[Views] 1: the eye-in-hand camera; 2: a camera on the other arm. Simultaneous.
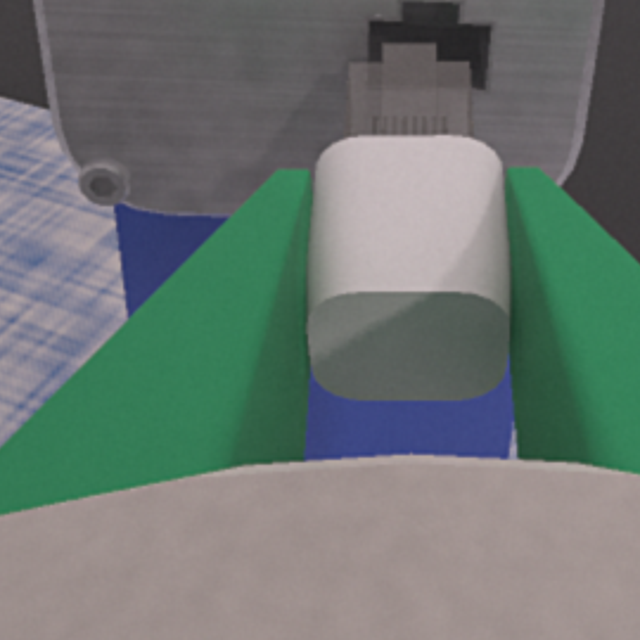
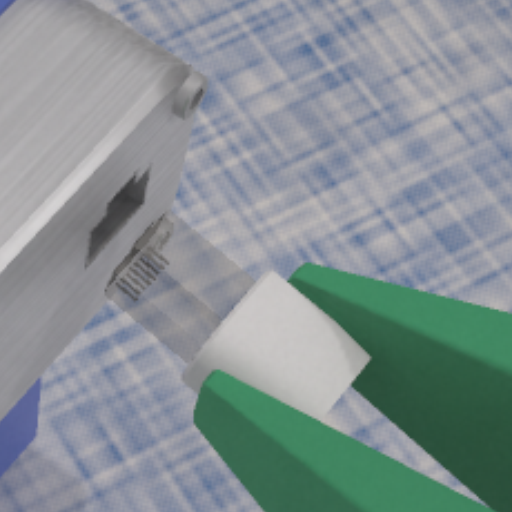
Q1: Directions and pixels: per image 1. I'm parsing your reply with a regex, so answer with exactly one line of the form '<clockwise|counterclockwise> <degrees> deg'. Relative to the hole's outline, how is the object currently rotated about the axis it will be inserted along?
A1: counterclockwise 3 deg

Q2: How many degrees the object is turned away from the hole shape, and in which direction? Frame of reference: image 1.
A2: 3° counterclockwise

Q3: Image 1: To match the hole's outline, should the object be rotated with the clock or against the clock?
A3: with

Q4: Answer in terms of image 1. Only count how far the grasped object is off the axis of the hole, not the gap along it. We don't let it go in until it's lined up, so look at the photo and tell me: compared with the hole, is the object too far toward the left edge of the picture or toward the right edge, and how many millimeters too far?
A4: Toward the left edge, 1.9 mm

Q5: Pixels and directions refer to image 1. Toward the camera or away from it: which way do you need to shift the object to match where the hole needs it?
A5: Toward

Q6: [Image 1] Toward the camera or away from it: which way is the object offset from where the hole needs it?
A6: Away

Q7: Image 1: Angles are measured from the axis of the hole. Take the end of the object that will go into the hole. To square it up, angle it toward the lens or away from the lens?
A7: Away from the lens

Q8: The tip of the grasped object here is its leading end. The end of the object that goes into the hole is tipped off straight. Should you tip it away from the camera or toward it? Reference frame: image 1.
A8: away
